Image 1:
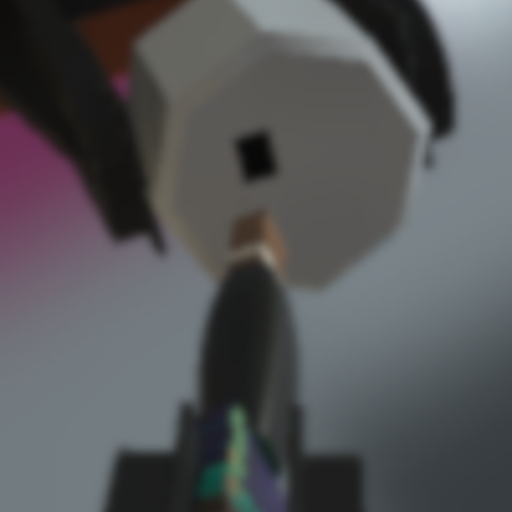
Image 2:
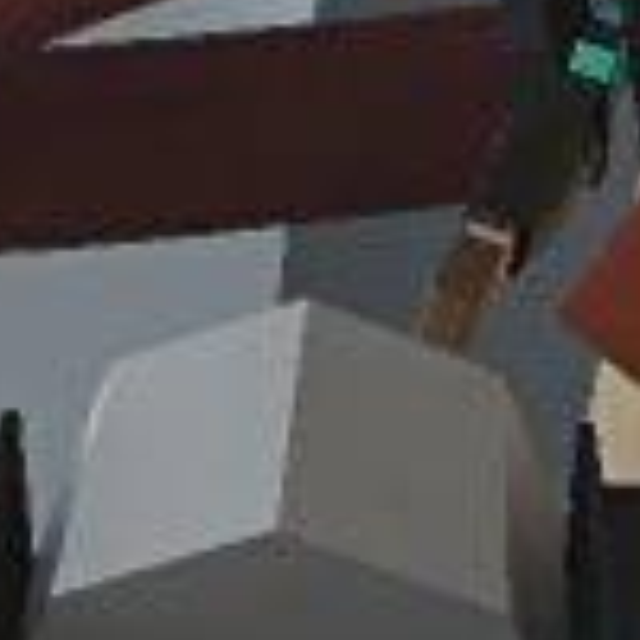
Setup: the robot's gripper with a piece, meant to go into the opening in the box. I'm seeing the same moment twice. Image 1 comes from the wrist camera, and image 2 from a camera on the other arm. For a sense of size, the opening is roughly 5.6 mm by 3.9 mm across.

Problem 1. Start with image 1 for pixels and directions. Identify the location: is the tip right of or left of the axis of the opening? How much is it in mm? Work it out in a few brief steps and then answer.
Tip at (259, 231), opening at (256, 156)
Gap along the axis ≈ 19.4 mm
Pushed straight in, it lands at (219, 165)
Its miss has a component of 37.7 px left
Scale that way ≈ 8.61 px/mm
Offset = 37.7 / 8.61 = 4.4 mm
=> left, 4.4 mm
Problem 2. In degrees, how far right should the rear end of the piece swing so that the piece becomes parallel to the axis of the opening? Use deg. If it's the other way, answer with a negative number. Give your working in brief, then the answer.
Tip at (259, 231)
30 mm back along its center line: (248, 386)
If it were straight, that would be at (342, 362)
The difference has a component of 92.3 px left
At about 11.15 px/mm, that's 92.3 / 11.15 = 8.3 mm
Its rear end leans asin(8.3 / 30) = 16° that way, so its tip points right
=> +16
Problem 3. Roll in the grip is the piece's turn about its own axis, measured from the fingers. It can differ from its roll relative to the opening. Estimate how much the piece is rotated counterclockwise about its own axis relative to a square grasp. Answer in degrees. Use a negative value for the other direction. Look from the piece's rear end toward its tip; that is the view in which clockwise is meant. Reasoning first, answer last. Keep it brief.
Across its tip, its midline runs from (246, 235) to (273, 226)
Square in the fingers, that would run from (245, 230) to (274, 231)
So it's rolled about 23° counterclockwise
=> +23
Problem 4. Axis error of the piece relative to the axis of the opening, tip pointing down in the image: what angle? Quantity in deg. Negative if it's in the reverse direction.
-3
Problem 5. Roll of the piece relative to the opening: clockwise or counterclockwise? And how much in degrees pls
counterclockwise, 10 deg
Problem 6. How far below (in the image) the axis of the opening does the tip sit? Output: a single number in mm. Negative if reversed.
+0.5
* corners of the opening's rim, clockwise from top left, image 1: (234, 139), (267, 129), (277, 173), (245, 183)
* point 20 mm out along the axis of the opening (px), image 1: (302, 223)
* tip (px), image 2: (445, 320)
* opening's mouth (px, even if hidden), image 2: (374, 472)
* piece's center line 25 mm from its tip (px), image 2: (533, 179)
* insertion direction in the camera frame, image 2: [0.02, 0.58, -0.81]
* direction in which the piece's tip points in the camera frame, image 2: [-0.26, 0.55, -0.79]
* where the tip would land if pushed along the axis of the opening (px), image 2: (441, 470)
